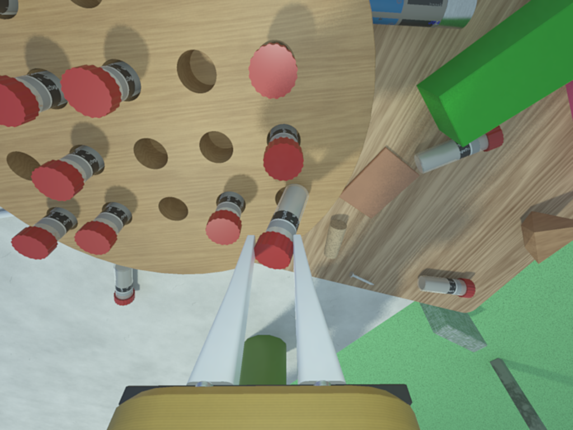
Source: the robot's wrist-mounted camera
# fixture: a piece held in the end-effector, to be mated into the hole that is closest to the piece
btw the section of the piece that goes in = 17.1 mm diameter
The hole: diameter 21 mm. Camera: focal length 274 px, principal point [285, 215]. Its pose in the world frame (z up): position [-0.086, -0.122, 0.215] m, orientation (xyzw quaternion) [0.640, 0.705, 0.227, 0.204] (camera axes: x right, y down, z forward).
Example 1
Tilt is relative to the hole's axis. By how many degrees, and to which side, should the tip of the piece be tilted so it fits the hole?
16° to the left

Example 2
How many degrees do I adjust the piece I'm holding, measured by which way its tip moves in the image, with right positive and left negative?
-16°

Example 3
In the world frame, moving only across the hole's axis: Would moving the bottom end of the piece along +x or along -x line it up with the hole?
+x

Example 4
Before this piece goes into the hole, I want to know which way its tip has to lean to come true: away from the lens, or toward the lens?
Away from the lens

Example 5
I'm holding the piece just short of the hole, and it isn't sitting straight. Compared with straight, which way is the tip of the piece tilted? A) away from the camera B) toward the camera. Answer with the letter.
B

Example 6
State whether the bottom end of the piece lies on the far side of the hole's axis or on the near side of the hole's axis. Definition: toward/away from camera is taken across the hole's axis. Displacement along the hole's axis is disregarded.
near side

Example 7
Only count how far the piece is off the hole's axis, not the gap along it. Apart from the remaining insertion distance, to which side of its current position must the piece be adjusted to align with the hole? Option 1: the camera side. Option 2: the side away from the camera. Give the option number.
2

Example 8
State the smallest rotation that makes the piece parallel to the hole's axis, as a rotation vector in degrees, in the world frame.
[-15, -10, 0]

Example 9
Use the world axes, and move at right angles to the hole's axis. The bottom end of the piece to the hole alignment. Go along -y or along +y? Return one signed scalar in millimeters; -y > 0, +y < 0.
+4.0

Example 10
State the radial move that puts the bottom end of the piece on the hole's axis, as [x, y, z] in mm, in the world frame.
[6.7, -4.0, 0.0]
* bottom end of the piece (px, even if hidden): [296, 193]
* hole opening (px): [289, 199]
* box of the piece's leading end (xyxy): [286, 184, 307, 201]
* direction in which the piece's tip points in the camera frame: [0.27, -0.67, 0.70]
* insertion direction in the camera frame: [0.00, -0.58, 0.81]
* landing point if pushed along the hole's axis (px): [296, 191]
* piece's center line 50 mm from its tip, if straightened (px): [300, 241]
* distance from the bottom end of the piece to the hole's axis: 7.8 mm
